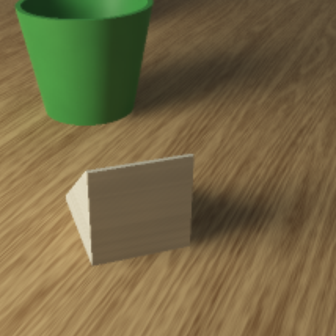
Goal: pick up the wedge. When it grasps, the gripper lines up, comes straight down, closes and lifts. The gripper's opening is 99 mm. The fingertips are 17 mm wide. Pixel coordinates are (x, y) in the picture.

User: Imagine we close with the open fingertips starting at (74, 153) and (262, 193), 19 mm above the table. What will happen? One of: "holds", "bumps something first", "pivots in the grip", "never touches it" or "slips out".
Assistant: slips out
